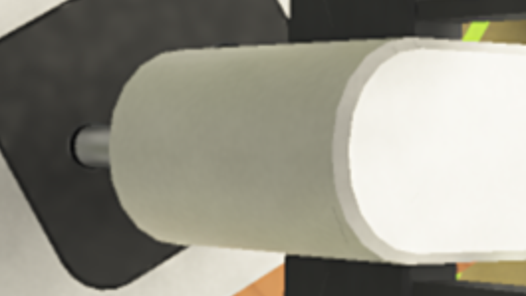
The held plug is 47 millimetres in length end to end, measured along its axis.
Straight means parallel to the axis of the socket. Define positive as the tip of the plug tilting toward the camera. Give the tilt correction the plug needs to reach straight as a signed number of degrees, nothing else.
-15.2
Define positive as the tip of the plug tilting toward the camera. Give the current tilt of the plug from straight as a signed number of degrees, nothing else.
15.2
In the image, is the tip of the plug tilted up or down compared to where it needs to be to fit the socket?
up
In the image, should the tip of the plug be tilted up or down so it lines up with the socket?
down
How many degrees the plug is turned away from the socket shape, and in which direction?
28.8° clockwise
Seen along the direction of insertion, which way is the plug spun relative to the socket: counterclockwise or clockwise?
It's spun clockwise.
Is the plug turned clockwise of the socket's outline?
Yes.
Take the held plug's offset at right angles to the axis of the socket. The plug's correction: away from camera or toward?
Away from the camera.
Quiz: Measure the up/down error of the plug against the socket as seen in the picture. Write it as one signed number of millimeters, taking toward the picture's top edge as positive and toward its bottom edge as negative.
-4.5 mm
